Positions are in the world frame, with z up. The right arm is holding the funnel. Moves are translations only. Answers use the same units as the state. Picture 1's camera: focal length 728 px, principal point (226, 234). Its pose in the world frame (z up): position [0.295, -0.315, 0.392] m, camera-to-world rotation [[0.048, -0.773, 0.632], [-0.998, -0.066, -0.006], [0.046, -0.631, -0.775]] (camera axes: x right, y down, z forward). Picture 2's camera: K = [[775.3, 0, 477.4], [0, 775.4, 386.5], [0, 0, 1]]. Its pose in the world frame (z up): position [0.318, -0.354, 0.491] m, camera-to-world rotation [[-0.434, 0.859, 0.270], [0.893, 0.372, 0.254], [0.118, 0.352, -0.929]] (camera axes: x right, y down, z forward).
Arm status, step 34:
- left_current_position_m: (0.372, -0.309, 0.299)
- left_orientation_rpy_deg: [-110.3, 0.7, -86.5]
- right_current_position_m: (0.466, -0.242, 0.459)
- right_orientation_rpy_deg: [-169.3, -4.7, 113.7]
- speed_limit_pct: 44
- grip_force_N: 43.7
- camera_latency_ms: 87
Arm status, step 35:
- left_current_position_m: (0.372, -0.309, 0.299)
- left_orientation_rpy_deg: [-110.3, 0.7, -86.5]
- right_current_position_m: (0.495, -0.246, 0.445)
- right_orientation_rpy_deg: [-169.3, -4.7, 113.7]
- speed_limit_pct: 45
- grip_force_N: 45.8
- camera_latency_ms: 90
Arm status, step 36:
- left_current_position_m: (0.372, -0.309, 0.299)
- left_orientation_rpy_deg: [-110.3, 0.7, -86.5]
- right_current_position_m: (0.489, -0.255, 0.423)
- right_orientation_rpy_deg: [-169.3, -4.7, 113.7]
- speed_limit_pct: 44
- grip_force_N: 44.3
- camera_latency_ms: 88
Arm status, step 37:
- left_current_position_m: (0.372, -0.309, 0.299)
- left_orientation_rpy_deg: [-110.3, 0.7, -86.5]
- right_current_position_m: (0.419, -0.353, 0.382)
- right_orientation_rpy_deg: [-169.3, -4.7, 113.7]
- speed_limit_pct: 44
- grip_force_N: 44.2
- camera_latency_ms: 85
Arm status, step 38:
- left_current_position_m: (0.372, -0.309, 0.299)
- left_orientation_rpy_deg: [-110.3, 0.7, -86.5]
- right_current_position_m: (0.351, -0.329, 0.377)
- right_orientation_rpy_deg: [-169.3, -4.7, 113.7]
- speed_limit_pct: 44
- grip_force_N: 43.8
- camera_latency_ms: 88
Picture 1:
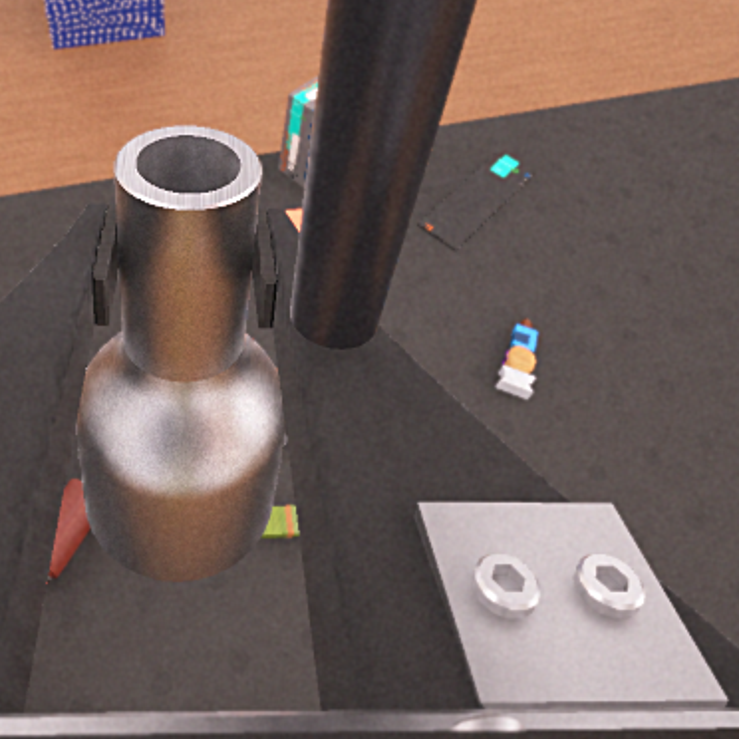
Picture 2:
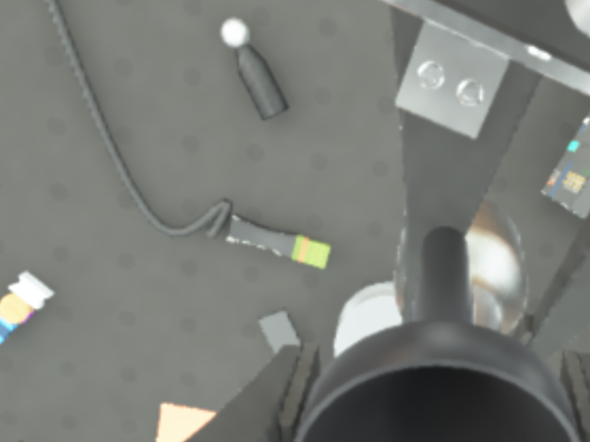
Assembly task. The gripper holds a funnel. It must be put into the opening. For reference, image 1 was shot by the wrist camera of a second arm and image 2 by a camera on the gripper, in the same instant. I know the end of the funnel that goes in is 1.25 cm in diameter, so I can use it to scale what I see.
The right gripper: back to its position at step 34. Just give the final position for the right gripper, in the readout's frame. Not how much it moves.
(0.466, -0.242, 0.459)
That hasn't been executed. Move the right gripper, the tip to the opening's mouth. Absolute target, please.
(0.380, -0.310, 0.371)
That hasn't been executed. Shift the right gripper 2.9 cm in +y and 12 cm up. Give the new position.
(0.351, -0.300, 0.497)
